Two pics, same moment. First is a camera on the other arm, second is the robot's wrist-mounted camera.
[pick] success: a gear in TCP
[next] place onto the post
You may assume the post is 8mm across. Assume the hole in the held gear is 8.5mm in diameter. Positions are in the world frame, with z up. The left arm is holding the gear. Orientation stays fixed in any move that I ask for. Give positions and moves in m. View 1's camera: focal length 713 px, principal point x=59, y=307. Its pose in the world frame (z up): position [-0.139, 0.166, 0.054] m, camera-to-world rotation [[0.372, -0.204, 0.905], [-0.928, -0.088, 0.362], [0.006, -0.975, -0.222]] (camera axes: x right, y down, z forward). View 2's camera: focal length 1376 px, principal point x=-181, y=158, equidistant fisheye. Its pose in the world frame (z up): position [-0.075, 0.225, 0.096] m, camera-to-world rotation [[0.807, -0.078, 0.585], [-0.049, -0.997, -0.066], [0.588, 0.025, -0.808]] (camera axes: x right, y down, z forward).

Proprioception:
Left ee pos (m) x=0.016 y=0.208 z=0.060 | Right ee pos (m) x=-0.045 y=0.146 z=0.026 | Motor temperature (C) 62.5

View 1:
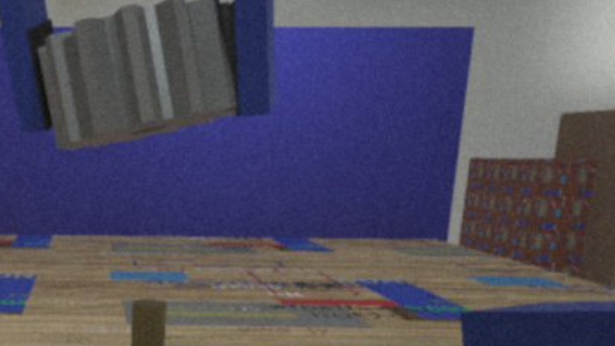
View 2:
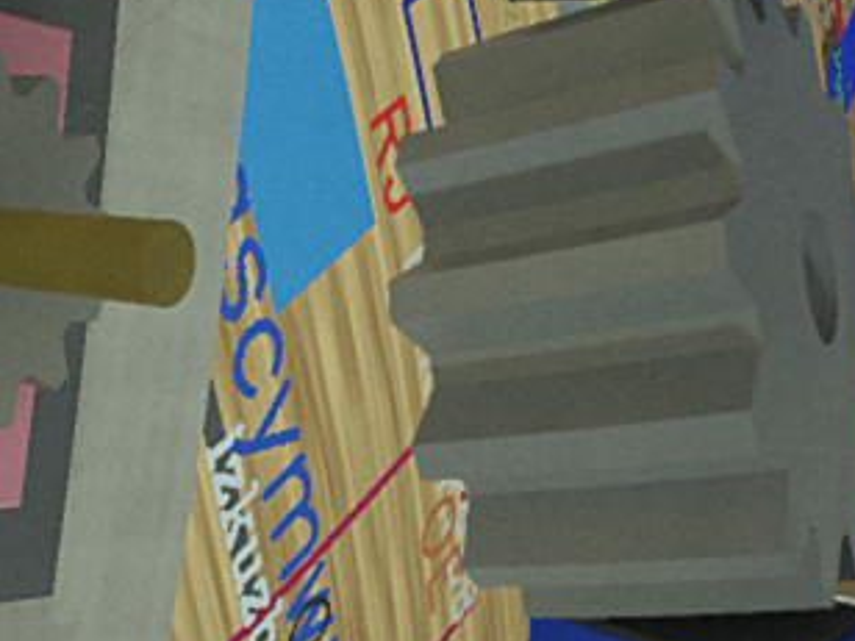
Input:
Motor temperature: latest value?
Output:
62.5 C
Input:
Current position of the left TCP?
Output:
x=0.016 y=0.208 z=0.060
